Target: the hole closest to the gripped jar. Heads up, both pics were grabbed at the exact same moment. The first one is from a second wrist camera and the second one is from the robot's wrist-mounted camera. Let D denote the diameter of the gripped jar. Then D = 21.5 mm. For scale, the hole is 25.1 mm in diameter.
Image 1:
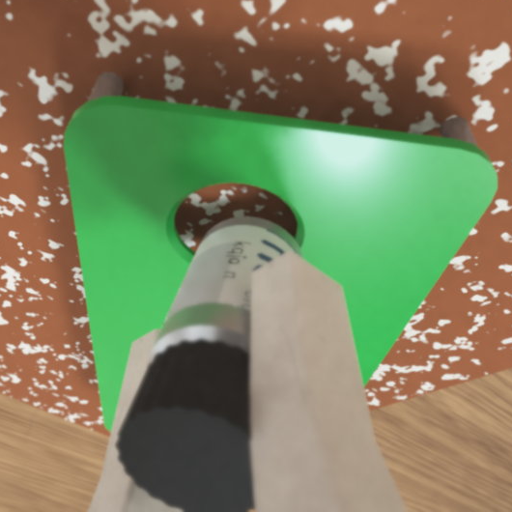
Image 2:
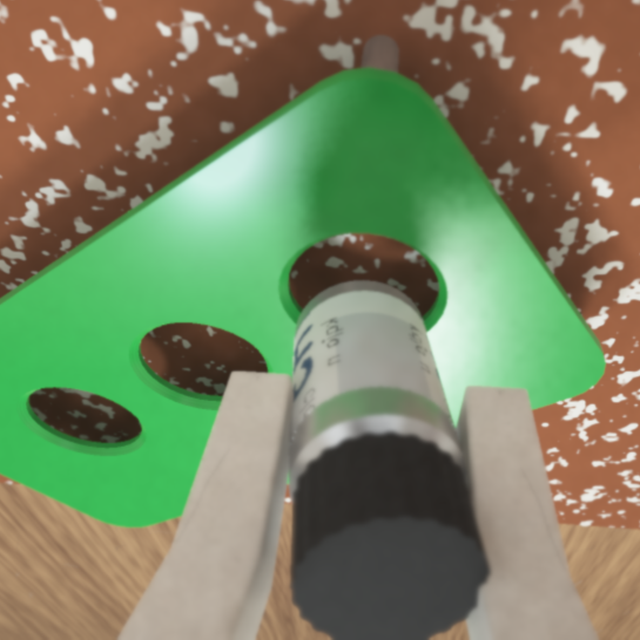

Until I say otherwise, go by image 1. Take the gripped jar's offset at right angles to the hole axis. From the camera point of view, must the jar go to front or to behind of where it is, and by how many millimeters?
To front, 3.8 mm

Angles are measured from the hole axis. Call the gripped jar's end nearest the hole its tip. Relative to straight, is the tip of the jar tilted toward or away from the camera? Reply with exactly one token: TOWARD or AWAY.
AWAY

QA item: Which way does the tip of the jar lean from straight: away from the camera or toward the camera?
The tip leans 17° away from the camera.

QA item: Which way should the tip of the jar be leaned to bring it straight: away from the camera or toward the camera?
The tip should be leaned 17° toward the camera.

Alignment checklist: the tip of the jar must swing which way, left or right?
left

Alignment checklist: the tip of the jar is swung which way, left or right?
right

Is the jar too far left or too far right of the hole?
right

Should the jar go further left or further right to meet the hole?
left

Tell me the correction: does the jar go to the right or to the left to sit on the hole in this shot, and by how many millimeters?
To the left, 3.7 millimeters
